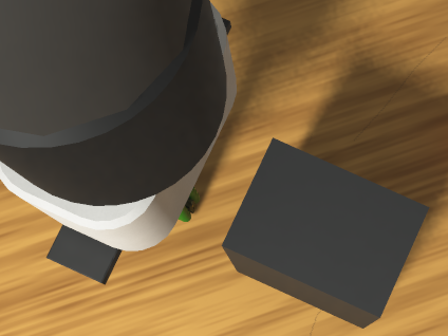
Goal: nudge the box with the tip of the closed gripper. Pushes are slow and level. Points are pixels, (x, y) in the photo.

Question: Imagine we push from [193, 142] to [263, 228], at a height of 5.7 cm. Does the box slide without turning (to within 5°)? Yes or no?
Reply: No
